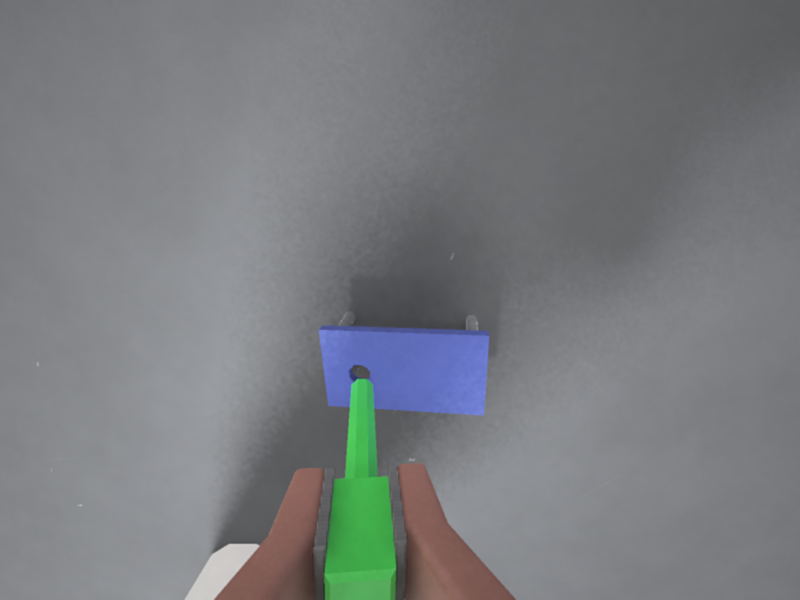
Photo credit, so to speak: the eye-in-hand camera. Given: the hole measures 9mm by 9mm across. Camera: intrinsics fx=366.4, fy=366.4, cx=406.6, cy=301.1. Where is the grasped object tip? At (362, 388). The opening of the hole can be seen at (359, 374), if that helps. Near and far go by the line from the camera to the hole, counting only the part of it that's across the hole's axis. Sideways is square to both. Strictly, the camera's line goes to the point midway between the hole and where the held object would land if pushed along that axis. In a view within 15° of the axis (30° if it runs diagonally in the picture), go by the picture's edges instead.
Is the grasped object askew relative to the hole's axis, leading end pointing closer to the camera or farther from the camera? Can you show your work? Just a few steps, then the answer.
Leading end at (362, 388)
50 mm back along its center line: (361, 474)
If it were straight, that would be at (318, 495)
The difference has a component of 28.9 px closer to the camera
At about 2.61 px/mm, that's 28.9 / 2.61 = 11.1 mm
Its rear end leans asin(11.1 / 50) = 13° that way, so its leading end points farther from the camera
Final answer: farther
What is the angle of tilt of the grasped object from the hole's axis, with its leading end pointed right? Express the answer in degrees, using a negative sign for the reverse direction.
-10
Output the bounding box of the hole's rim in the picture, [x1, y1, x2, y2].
[348, 365, 370, 384]
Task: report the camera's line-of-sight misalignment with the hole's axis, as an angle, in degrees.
36 deg
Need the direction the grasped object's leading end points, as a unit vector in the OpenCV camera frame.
[-0.11, -0.24, 0.96]
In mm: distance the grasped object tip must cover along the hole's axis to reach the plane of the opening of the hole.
6.7 mm
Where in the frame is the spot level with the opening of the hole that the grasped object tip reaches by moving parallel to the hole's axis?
(366, 378)
